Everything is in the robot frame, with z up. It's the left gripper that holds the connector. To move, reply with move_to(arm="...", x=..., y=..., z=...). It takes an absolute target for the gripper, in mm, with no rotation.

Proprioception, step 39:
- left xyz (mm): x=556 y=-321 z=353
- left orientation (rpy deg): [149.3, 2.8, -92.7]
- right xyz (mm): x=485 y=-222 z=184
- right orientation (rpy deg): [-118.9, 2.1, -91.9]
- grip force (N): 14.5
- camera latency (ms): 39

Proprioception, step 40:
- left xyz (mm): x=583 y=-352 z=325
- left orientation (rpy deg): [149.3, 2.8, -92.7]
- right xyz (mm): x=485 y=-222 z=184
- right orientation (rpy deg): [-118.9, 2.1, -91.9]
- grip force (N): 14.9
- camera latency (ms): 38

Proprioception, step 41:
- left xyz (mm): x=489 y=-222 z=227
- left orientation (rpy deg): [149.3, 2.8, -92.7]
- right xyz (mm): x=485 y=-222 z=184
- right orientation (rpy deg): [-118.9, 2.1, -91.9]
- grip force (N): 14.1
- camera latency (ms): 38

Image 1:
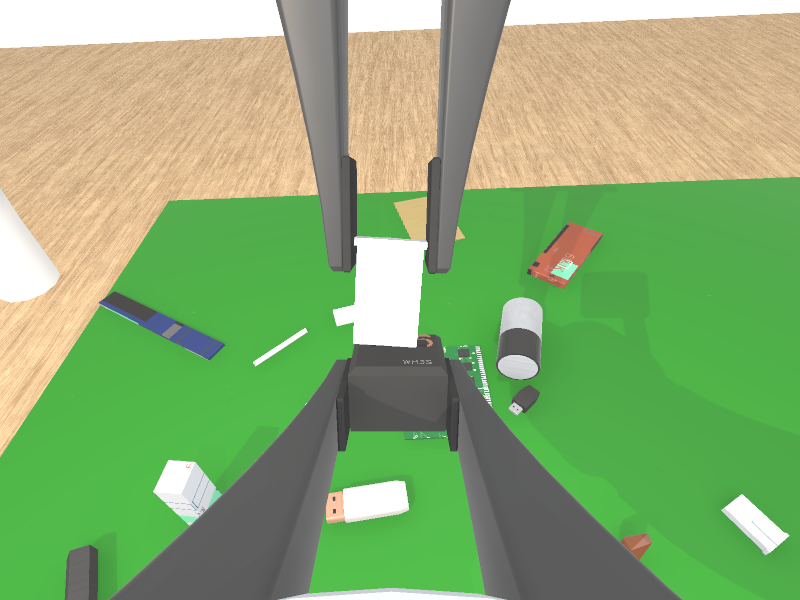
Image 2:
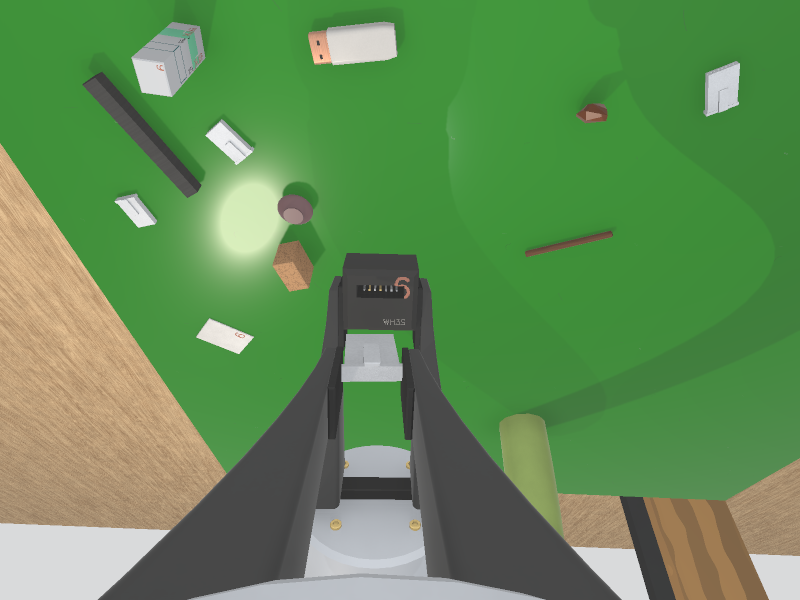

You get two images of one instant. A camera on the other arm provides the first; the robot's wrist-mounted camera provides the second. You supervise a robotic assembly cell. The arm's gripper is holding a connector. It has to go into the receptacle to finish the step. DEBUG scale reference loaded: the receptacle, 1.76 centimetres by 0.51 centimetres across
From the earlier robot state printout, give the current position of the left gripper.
x=489 y=-222 z=227
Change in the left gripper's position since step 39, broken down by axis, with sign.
x=-67 y=99 z=-126
